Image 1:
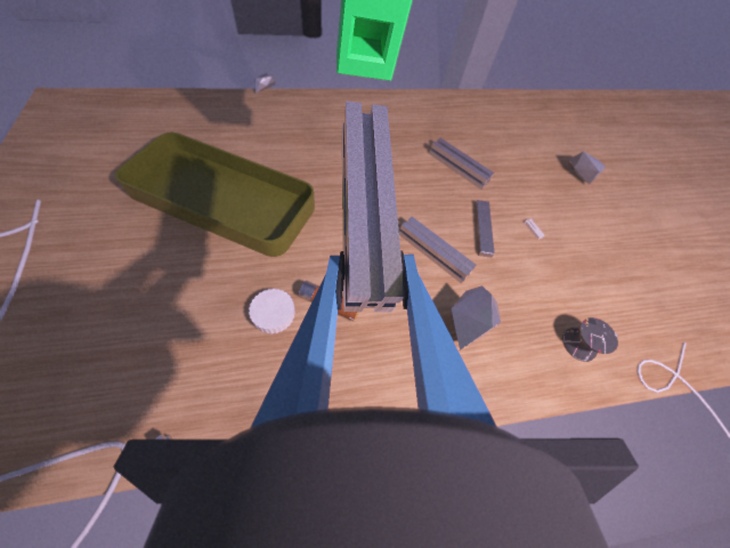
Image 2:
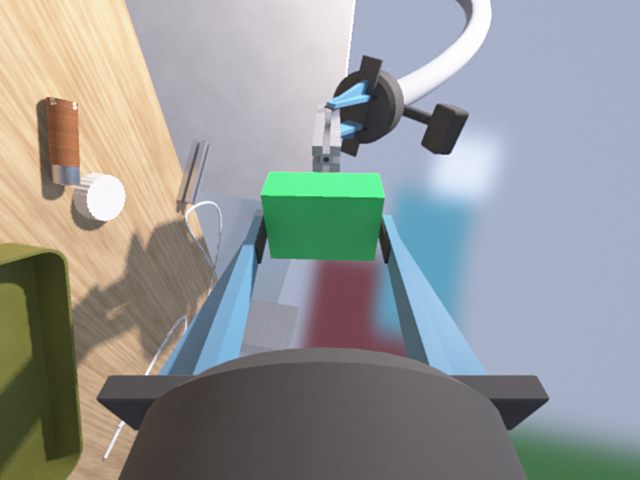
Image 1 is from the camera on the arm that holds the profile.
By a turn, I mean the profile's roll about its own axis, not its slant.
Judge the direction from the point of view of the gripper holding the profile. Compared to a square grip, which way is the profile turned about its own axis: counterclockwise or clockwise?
Clockwise

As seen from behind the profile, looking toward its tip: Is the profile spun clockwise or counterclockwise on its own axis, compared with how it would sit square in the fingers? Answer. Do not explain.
Clockwise

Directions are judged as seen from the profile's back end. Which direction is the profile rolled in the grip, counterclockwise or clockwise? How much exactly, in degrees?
11 deg clockwise

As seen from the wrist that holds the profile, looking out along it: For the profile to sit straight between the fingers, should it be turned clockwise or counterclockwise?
Counterclockwise

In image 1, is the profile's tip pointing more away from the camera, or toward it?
Away
